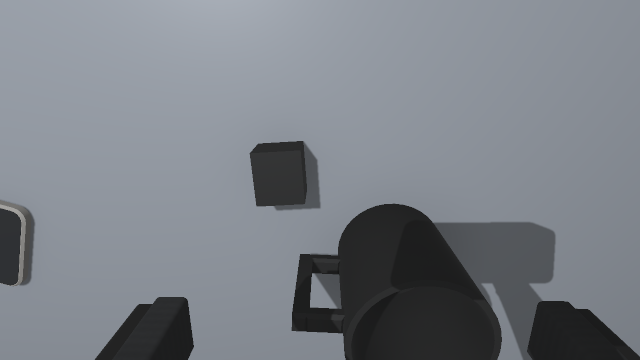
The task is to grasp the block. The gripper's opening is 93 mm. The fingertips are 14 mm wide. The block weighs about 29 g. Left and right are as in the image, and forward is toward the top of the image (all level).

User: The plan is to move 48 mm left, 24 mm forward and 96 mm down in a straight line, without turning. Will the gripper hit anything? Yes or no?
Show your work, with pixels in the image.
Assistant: Path of the gripper's tip: [360, 325] to [249, 155]
Height above the table: 160 mm to 63 mm
Nothing is in the way.
Answer: No
